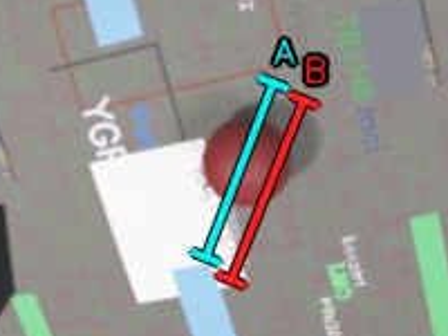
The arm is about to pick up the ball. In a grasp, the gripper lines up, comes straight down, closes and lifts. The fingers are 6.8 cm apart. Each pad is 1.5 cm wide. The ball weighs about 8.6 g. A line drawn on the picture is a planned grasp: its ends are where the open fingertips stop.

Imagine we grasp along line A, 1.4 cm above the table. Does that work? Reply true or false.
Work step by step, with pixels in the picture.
Open fingertips: (205, 257) and (273, 82)
Way in: clear.
The fingers overlap it by 1.7 cm from their tips.
Width at the pads: 3.0 cm
Once gripped, the pads press on it head-on.
Weight: about 8.6 g
Center of mass: (247, 161), 0.1 cm horizontally from the middle of where it's gripped
The pads can hold that.
Answer: true
